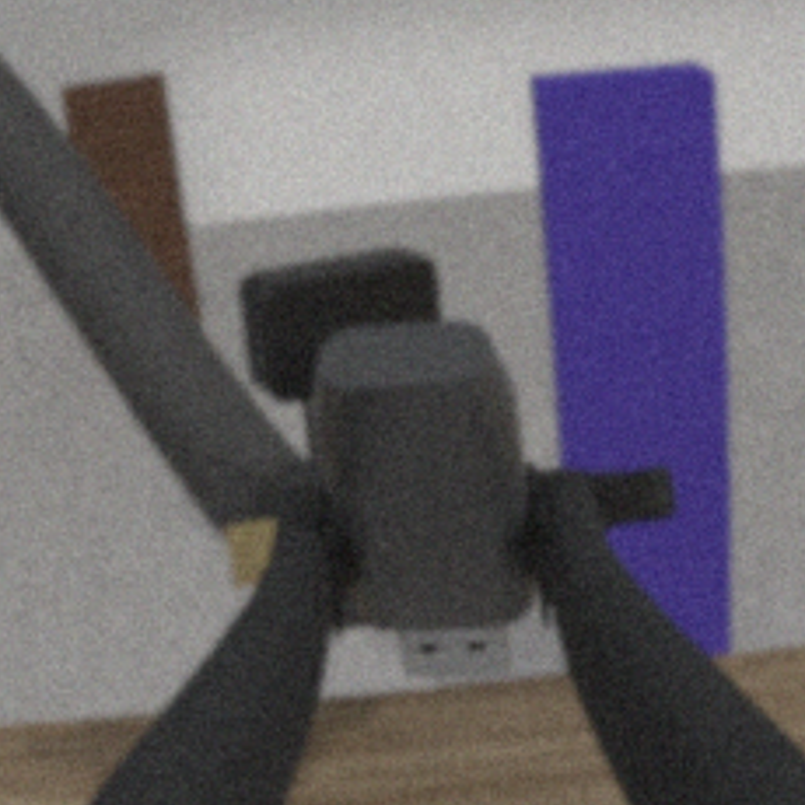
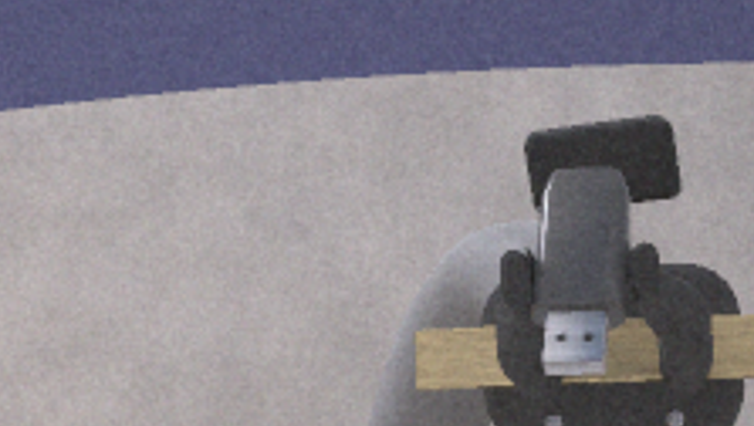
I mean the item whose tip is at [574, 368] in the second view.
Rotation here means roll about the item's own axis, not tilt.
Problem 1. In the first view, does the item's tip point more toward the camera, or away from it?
away
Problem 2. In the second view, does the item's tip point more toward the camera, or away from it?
toward
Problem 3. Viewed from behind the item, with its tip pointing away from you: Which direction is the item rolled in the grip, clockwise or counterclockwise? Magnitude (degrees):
clockwise, 4 deg
